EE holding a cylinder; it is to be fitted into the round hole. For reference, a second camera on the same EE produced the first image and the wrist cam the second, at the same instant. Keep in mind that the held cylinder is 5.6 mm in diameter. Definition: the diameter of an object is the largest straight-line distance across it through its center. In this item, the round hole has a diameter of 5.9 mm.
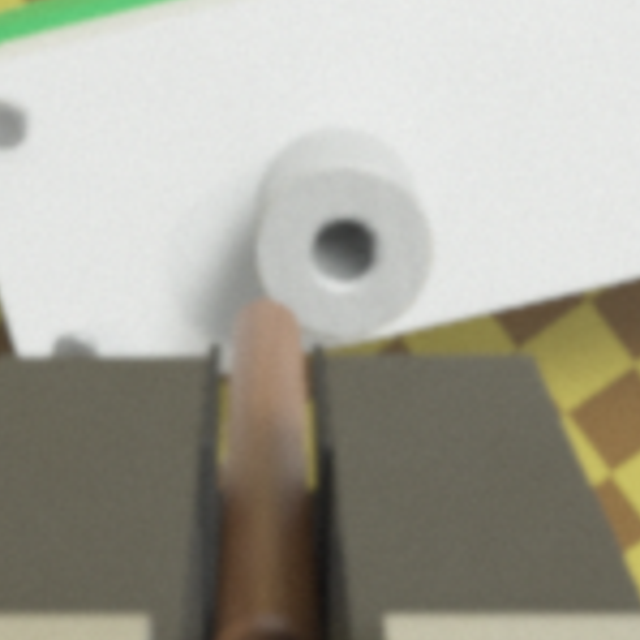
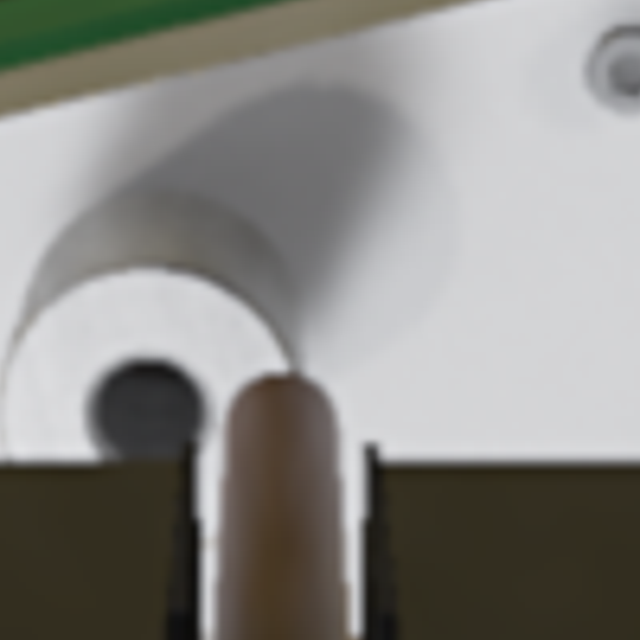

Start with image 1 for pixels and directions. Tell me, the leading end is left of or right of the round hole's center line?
left

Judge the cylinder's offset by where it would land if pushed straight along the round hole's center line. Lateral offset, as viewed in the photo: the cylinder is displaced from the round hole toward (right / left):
Left
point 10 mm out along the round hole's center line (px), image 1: (349, 284)
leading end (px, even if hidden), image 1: (266, 330)

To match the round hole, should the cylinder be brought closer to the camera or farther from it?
Closer
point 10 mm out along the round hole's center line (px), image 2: (141, 476)
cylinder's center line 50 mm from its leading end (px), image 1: (266, 604)
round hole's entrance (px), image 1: (343, 253)
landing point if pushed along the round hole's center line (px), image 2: (281, 352)
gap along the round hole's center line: 12 mm
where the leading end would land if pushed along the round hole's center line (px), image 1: (266, 289)
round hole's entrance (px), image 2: (149, 414)
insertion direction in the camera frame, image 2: [0.00, -0.37, 0.93]
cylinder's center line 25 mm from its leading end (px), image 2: (281, 614)
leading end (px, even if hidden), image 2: (281, 423)
